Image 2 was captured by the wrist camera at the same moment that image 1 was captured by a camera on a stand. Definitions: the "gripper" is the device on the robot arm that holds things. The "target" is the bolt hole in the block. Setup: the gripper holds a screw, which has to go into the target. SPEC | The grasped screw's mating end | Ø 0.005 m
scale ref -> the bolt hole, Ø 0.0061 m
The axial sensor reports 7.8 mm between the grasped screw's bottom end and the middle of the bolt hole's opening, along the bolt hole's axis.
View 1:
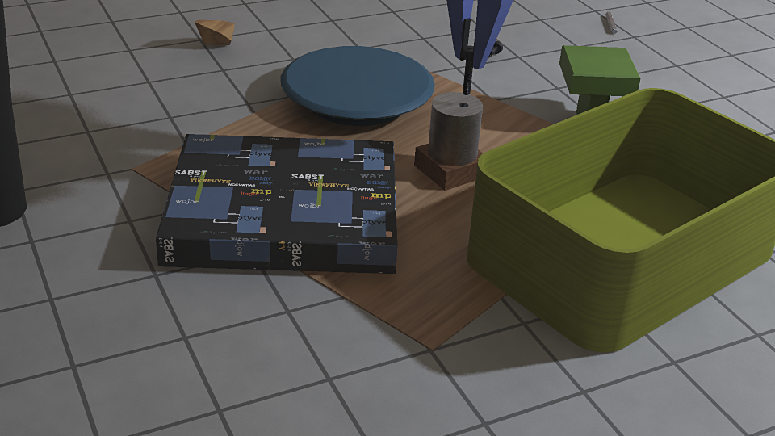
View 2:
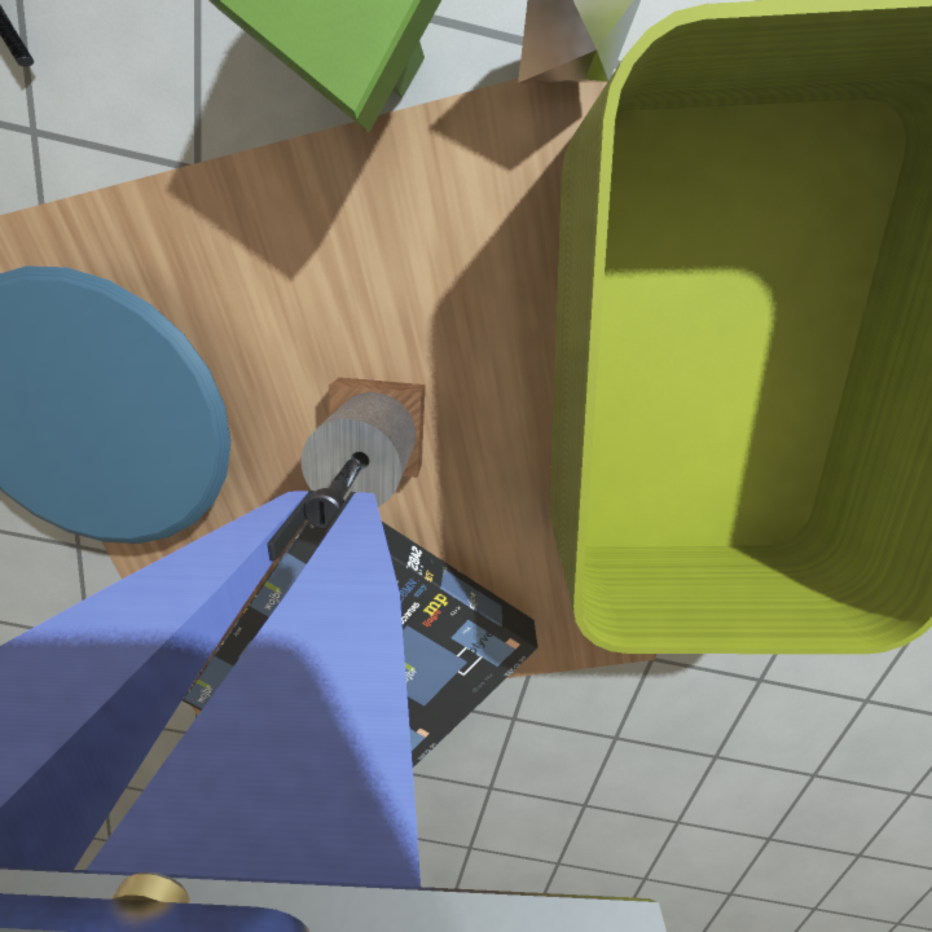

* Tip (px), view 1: (466, 93)
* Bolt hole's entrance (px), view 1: (463, 105)
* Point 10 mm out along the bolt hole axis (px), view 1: (465, 91)
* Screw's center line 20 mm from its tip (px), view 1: (469, 64)
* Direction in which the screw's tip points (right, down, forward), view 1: [-0.05, 0.82, 0.57]
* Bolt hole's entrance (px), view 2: (359, 460)
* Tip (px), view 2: (353, 466)
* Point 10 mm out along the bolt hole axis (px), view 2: (352, 472)
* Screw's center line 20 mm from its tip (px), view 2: (334, 494)
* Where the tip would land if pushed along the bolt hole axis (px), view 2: (359, 456)
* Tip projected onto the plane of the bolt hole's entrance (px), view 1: (465, 104)
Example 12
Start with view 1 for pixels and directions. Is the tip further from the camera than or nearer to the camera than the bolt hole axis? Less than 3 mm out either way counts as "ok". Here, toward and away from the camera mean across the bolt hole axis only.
ok
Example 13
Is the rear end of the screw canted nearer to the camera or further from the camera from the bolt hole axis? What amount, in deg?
0.0°
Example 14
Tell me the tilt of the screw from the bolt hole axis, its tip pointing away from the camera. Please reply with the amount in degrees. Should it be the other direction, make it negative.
0.0
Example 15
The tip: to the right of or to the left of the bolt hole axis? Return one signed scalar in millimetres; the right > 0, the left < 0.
0.9
